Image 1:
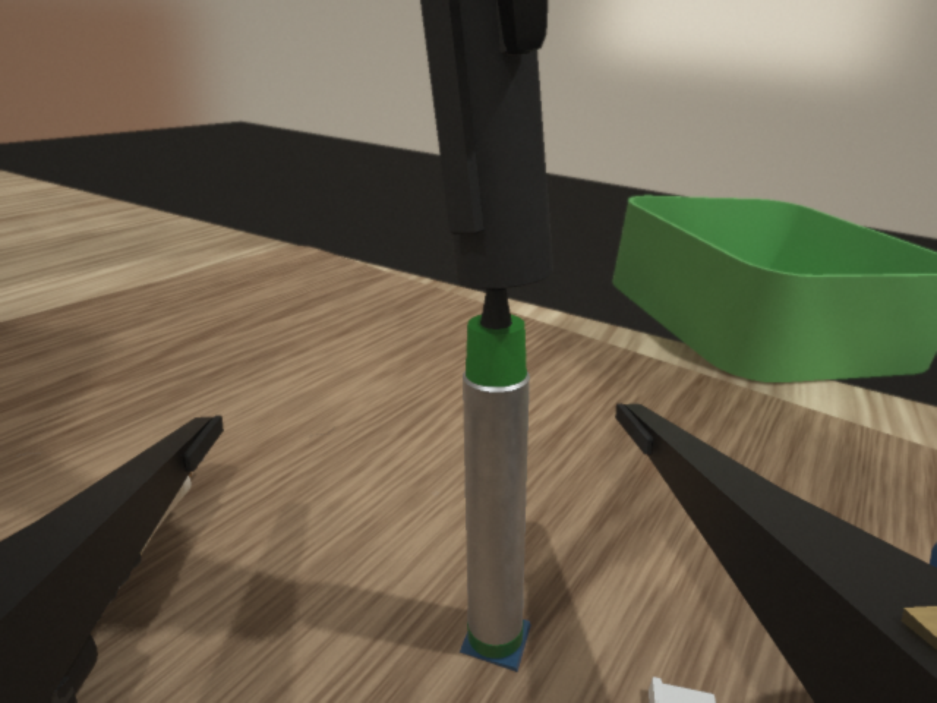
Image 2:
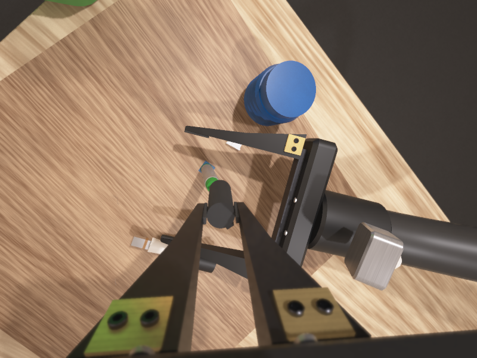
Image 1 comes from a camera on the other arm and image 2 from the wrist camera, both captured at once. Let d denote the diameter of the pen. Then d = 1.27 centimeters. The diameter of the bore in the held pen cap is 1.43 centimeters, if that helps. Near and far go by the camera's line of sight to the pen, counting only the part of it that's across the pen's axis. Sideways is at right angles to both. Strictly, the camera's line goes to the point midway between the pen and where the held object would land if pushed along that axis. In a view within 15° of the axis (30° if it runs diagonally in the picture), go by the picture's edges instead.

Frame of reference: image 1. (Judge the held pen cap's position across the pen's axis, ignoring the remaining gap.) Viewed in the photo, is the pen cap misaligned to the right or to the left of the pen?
Right
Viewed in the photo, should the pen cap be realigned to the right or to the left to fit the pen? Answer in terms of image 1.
Left
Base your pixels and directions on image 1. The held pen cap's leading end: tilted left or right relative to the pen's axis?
right
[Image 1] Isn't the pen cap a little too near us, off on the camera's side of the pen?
Yes
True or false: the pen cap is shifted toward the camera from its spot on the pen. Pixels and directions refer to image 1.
True
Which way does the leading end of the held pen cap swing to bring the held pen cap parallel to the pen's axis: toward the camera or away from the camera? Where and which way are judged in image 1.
away
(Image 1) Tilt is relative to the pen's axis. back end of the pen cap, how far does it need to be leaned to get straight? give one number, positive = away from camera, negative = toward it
-4.3°
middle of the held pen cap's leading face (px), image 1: (505, 276)
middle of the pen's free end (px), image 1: (496, 287)
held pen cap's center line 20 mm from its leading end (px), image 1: (494, 164)
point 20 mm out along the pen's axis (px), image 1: (496, 182)
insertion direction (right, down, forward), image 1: [0.02, 0.91, 0.42]
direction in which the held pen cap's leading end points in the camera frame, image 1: [0.12, 0.93, 0.34]
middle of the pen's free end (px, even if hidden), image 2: (214, 189)
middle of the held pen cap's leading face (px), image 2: (220, 190)
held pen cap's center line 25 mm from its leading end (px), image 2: (220, 201)
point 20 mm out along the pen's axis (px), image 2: (217, 195)
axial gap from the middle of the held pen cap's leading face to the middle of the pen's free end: 4 mm
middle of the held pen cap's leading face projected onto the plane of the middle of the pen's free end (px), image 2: (219, 188)
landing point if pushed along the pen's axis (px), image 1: (505, 294)
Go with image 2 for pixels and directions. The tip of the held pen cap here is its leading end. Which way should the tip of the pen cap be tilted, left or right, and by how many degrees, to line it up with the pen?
Left, 7.3 degrees
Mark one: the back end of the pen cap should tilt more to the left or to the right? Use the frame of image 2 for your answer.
right
